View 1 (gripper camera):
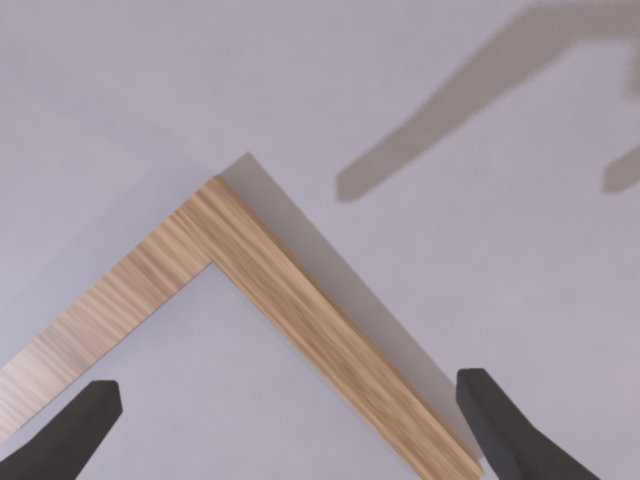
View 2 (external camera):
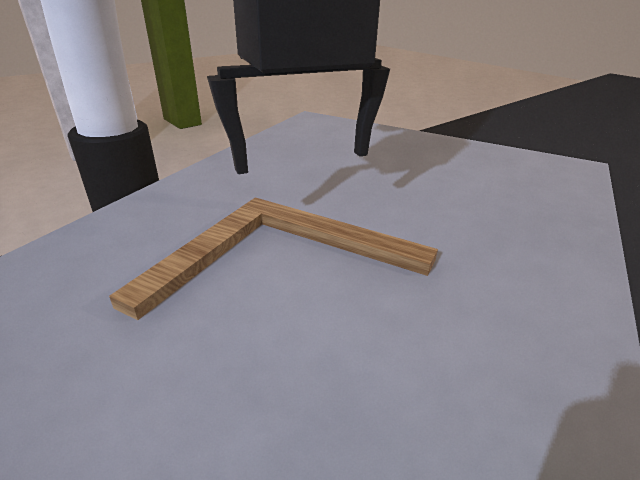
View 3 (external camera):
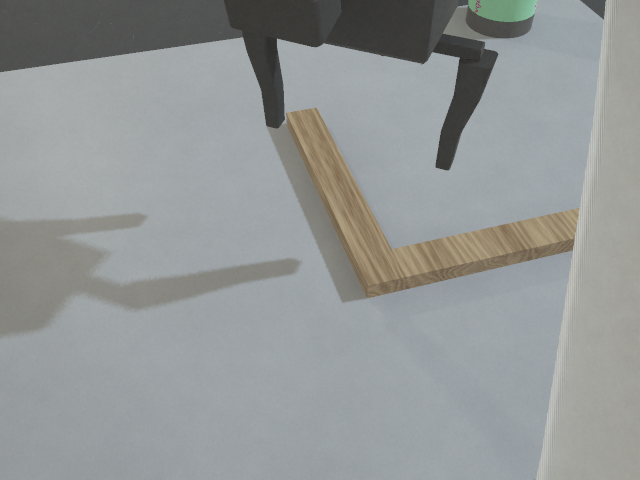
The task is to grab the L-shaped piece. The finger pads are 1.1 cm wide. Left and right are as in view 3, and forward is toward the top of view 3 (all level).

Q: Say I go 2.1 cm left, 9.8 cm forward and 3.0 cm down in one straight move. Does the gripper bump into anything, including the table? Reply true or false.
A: false
